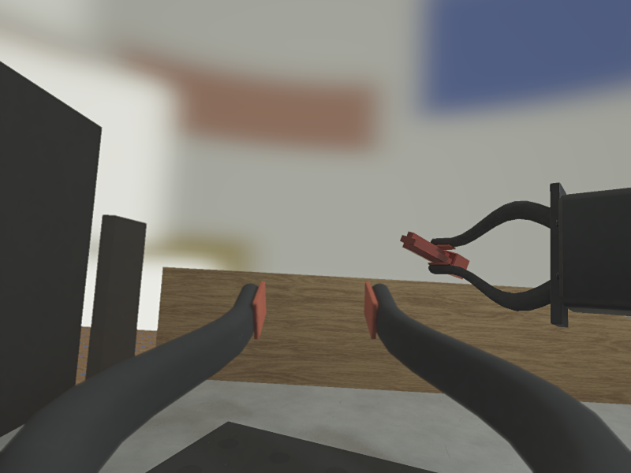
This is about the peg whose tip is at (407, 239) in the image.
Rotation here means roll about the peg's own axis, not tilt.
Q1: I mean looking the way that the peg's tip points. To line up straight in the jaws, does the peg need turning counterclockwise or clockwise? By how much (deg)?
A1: Clockwise, 17.8 degrees
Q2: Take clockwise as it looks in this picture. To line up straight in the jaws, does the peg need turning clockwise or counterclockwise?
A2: Counterclockwise
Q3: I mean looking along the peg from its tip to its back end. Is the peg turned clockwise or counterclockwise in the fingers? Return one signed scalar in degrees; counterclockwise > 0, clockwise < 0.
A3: -17.8
